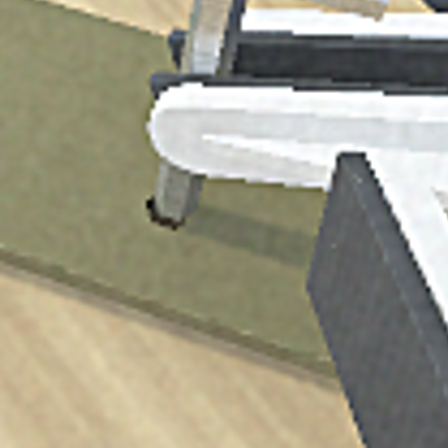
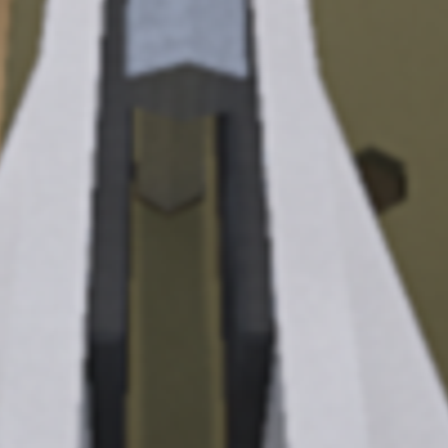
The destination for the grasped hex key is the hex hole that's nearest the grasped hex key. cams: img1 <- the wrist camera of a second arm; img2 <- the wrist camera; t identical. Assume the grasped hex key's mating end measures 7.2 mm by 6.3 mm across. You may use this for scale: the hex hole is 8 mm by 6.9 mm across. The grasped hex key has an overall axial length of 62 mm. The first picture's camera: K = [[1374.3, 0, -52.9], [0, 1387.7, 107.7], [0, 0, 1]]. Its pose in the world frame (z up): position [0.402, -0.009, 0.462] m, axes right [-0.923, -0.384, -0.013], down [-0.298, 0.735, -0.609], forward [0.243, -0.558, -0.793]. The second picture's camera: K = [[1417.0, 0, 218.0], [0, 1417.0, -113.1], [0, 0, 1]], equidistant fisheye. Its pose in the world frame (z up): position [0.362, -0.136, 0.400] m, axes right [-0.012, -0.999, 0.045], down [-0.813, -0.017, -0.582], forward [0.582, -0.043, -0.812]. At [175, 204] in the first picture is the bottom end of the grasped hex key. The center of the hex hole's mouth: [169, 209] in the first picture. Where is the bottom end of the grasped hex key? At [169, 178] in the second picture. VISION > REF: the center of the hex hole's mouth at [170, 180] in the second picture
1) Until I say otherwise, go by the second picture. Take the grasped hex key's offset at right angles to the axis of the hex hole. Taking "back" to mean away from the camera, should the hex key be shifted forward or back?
back
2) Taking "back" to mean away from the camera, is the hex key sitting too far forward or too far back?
too far forward
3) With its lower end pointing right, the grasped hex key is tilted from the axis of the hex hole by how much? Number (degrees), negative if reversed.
-0.1
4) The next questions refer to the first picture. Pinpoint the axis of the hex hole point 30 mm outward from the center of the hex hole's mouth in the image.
[192, 97]
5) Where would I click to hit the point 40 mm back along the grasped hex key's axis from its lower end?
[210, 45]
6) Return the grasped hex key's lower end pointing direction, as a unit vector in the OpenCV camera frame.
[0.01, 0.61, 0.79]
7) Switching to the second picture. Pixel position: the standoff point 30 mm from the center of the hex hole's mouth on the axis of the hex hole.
[175, 30]
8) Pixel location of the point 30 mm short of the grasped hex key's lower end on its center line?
[175, 26]
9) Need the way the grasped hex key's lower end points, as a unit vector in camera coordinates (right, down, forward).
[-0.05, 0.58, 0.81]
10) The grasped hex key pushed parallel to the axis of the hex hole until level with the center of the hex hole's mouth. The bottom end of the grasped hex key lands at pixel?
[168, 188]
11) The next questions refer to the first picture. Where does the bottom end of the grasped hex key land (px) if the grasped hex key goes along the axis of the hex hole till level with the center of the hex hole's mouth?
[173, 212]
